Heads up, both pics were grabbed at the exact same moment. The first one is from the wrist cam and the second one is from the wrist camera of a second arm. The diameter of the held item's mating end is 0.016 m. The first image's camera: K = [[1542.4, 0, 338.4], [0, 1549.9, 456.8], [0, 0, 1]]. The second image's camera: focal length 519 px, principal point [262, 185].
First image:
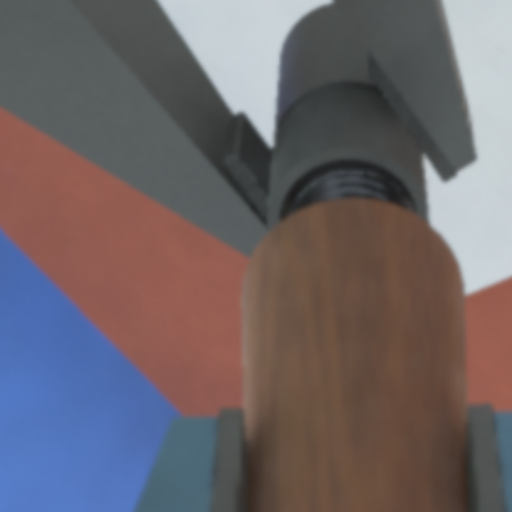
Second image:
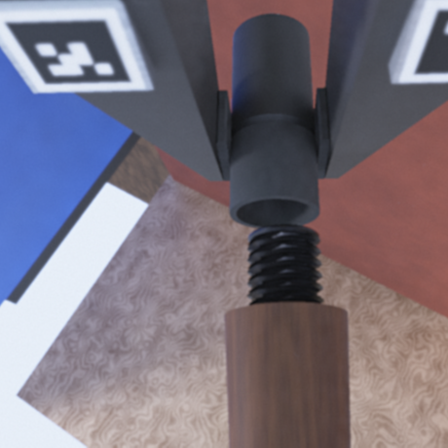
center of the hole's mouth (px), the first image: [348, 223]
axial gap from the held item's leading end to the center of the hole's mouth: 6 mm
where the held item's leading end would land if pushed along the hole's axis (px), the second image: [282, 210]
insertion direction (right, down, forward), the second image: [-0.01, -0.91, 0.42]
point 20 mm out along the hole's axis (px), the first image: [349, 306]
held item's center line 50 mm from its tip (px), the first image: [357, 480]
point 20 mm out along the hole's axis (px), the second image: [276, 303]
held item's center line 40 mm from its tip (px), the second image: [289, 442]
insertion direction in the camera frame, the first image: [0.00, -0.60, 0.80]
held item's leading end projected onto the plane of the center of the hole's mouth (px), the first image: [351, 203]
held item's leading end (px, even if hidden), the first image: [351, 226]
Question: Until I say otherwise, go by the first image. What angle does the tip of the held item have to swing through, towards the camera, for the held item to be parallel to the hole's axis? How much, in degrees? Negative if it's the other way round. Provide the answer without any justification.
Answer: 0
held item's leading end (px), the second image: [283, 235]
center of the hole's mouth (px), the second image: [274, 214]
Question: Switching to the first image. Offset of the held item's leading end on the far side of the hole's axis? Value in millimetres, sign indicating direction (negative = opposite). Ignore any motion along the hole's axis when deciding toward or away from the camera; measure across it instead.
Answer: -3
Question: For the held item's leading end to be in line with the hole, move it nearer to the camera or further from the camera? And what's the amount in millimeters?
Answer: further, 3 mm
